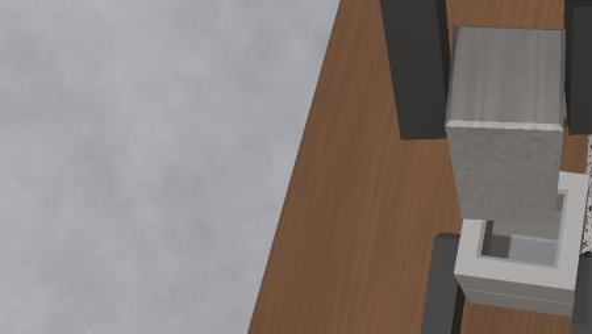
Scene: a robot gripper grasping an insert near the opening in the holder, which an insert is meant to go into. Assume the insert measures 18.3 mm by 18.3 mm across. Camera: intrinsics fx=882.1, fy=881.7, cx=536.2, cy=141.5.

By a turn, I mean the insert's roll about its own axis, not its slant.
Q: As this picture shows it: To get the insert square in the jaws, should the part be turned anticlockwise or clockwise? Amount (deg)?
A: anticlockwise, 4 degrees
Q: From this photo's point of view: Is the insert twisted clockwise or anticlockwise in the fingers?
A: clockwise
